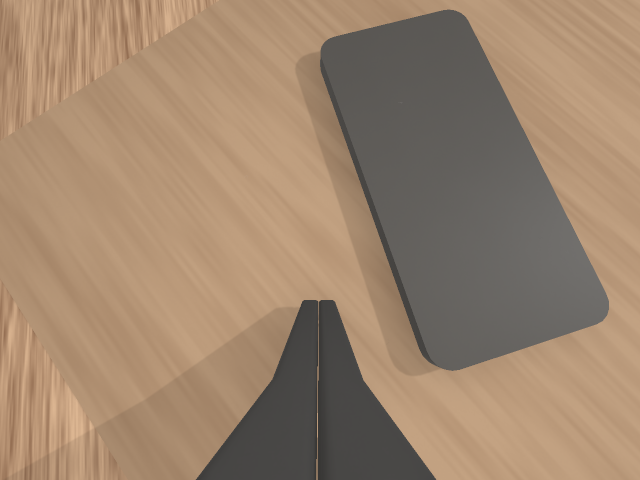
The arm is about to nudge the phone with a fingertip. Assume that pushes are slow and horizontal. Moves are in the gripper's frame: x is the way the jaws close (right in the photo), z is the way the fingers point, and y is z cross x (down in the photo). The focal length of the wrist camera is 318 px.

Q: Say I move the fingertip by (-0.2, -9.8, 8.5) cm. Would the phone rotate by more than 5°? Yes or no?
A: No

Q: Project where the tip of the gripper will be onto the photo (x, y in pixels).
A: (317, 33)

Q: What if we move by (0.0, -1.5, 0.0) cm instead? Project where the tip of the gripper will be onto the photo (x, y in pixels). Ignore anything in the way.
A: (318, 274)

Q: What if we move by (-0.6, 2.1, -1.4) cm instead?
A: (302, 374)
